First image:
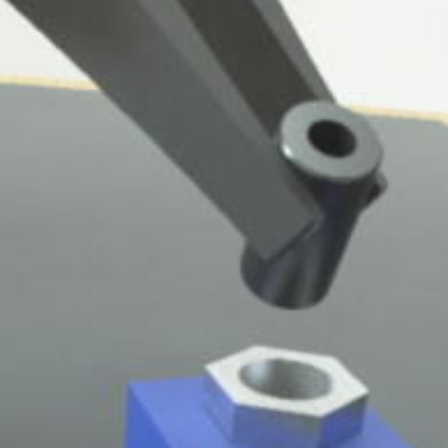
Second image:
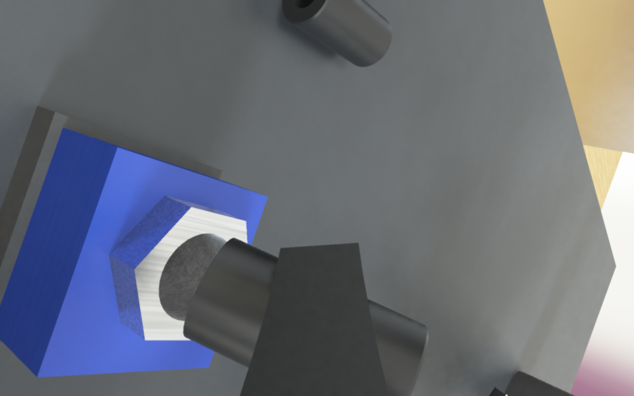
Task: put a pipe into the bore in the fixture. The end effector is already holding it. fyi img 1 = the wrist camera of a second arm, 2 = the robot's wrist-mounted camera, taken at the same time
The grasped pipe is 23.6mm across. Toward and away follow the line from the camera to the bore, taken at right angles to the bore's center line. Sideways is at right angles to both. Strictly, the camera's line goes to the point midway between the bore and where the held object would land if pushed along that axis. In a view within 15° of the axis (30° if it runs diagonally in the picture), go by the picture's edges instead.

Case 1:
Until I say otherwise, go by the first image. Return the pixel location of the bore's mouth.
(287, 378)

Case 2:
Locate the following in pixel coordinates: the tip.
(285, 272)

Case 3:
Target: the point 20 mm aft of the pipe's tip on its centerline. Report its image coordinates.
(304, 219)

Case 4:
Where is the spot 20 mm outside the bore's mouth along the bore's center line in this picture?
(296, 303)

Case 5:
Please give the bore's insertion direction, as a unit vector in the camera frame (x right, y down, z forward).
[-0.14, 0.87, 0.48]

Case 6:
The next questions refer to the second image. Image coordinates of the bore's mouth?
(198, 277)

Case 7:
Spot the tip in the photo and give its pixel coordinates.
(211, 286)

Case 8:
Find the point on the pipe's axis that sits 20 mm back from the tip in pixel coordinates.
(294, 326)

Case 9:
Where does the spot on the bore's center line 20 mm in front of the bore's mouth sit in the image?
(249, 305)

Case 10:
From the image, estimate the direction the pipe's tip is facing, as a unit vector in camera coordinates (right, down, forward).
[-0.91, -0.40, 0.11]

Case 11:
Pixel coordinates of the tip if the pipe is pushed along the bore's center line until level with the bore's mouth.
(154, 255)

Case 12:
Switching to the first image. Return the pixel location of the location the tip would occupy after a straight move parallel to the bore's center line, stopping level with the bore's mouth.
(276, 351)

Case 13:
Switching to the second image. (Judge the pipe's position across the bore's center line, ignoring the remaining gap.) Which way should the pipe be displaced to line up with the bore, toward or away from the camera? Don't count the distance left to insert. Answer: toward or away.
away

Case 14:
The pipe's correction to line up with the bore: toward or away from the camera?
Away

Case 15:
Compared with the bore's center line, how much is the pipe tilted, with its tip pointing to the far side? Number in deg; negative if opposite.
-31

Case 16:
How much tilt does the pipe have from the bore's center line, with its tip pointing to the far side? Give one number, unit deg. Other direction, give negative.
-31
